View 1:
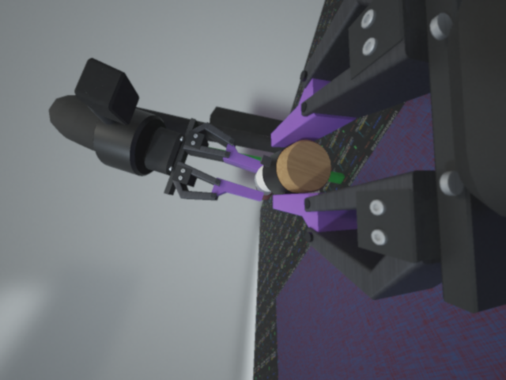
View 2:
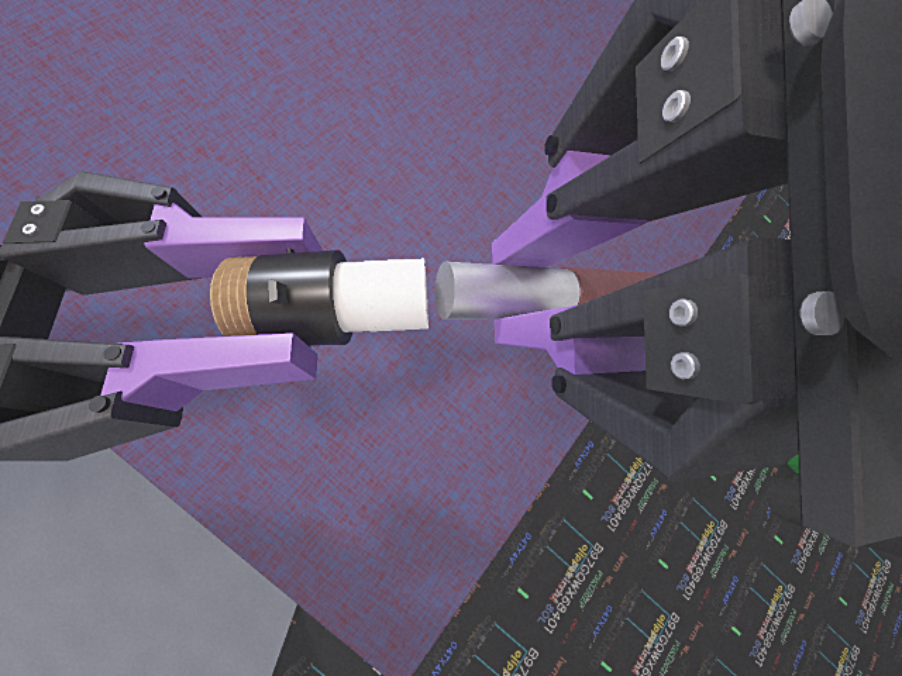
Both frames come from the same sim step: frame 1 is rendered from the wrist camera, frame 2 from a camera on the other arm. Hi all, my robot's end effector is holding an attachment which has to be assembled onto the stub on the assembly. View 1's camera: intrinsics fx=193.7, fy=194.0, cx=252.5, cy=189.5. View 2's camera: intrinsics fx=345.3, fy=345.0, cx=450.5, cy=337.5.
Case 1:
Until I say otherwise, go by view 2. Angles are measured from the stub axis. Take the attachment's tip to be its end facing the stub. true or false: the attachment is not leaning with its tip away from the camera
true

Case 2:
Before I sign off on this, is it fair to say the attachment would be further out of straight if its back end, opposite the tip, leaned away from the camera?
Yes

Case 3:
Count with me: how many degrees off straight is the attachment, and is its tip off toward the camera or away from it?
18 degrees, toward the camera.

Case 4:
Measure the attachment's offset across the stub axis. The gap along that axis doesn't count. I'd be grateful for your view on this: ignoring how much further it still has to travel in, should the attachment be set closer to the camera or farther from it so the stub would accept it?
closer

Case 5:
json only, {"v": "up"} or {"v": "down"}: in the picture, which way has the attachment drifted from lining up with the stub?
{"v": "down"}

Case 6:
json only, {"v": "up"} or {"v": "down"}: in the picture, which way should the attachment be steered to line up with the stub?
{"v": "up"}

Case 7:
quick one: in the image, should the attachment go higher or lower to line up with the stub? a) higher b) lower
a

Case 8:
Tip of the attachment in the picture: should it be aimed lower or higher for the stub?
lower

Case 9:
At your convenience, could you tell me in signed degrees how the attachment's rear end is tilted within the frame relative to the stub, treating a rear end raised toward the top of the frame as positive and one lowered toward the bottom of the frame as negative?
-4°
